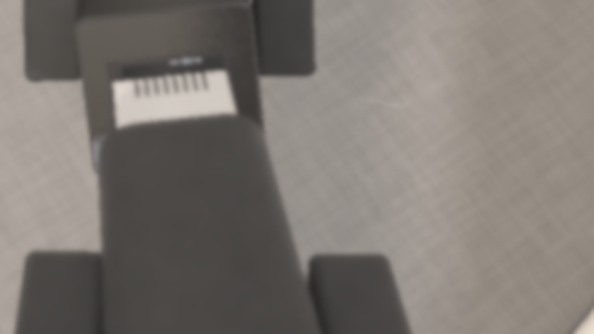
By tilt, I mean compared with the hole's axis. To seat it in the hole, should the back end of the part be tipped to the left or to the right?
left

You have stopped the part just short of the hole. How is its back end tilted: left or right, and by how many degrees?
Right, 4°

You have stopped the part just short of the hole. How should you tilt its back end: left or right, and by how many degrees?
Left, 4°

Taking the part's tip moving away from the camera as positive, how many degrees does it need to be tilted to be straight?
7°
